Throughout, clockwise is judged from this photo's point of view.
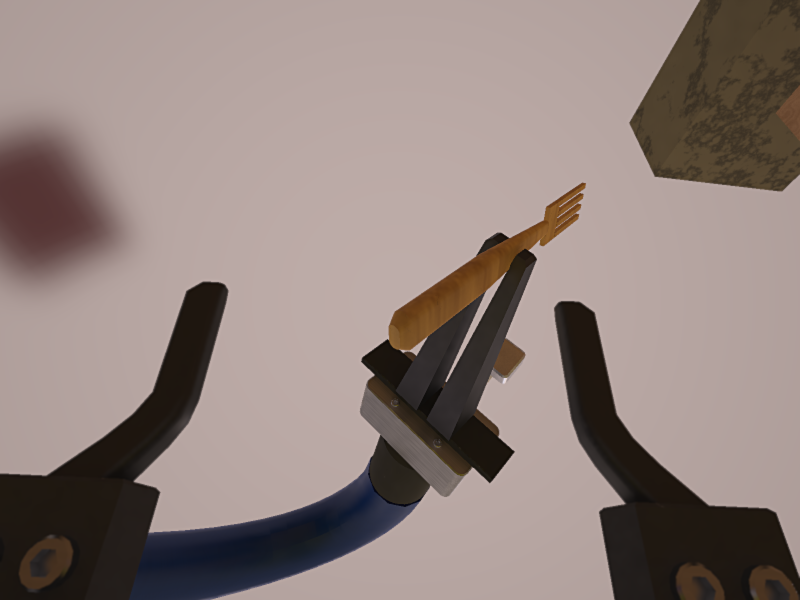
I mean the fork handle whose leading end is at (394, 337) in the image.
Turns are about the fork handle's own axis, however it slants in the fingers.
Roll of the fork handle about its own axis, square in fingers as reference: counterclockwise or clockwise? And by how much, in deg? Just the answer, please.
17° counterclockwise

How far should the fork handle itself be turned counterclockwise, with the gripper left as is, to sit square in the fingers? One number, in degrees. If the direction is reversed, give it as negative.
-17
